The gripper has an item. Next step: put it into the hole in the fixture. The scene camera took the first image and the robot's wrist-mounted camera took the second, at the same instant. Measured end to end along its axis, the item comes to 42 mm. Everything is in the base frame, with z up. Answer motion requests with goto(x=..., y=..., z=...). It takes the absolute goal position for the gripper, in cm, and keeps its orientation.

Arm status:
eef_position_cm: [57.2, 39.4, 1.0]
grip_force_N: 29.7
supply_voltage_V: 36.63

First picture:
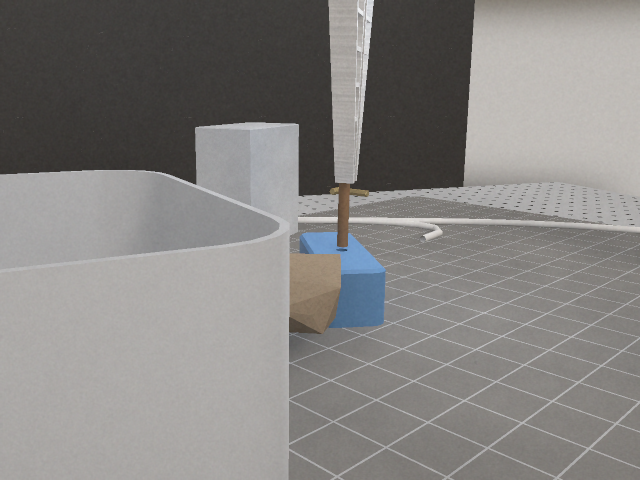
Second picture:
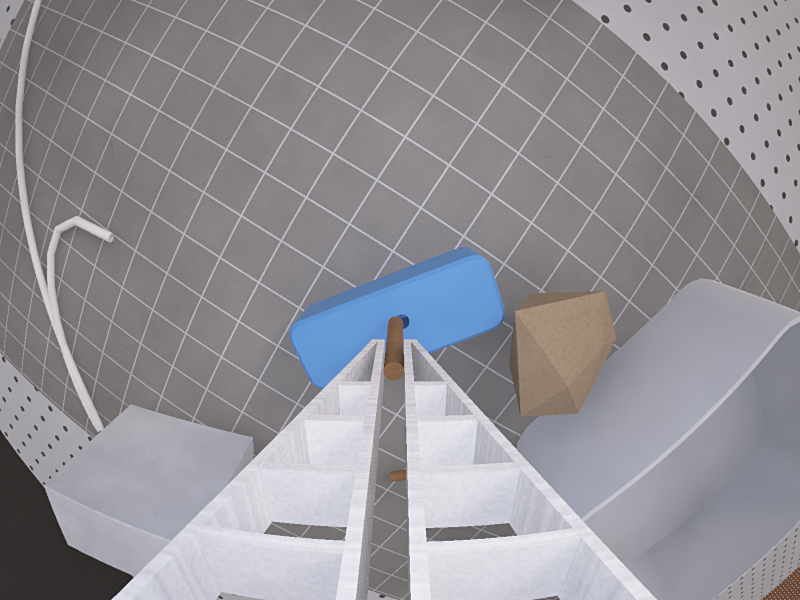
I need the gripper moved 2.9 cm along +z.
goto(x=57.2, y=39.4, z=3.9)
